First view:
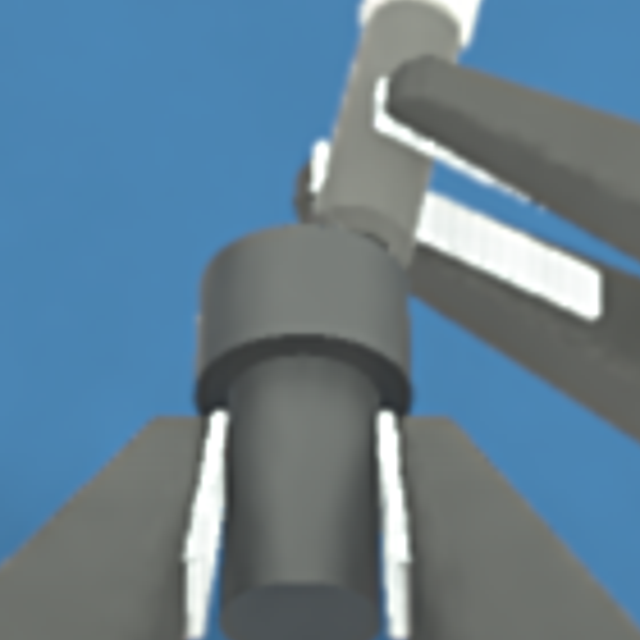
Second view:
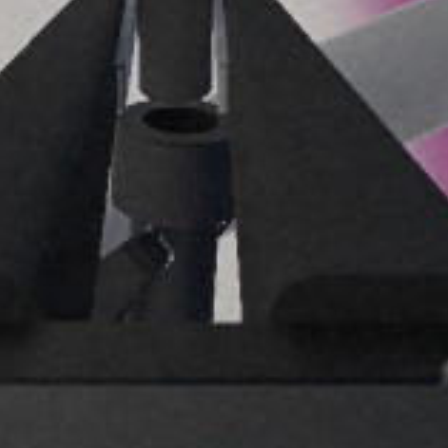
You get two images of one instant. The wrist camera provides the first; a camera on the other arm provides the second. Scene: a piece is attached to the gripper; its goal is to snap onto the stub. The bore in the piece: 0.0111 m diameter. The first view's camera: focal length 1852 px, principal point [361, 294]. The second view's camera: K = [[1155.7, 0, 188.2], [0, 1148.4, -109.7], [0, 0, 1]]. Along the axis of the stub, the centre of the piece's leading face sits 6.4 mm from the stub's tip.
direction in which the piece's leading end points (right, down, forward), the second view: [0.05, -0.99, -0.16]

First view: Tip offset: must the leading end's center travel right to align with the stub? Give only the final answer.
yes

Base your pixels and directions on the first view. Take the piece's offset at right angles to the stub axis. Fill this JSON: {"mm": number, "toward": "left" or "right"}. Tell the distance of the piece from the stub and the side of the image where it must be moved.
{"mm": 3.8, "toward": "right"}
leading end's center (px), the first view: [304, 290]
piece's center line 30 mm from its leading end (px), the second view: [169, 311]
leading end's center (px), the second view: [180, 119]
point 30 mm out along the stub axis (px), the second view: [176, 271]
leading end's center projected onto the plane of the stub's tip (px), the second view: [180, 81]
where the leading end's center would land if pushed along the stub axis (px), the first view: [318, 239]

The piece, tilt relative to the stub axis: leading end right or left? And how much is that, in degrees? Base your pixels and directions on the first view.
left, 11.5 degrees
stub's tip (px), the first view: [356, 256]
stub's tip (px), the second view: [175, 94]
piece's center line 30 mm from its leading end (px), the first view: [301, 582]
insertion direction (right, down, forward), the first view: [0.18, -0.73, 0.66]

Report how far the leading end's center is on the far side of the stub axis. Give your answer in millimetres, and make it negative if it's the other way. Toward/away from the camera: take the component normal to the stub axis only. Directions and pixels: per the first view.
-0.8
